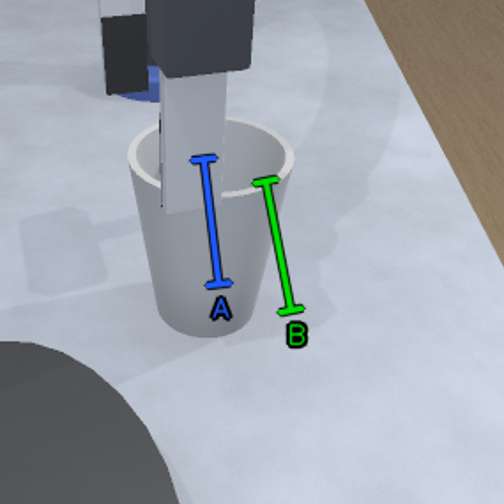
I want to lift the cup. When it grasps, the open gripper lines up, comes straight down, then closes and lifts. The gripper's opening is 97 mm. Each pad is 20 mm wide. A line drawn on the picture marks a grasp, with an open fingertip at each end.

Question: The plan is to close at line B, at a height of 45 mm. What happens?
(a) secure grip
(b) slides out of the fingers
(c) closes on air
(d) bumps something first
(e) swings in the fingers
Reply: b
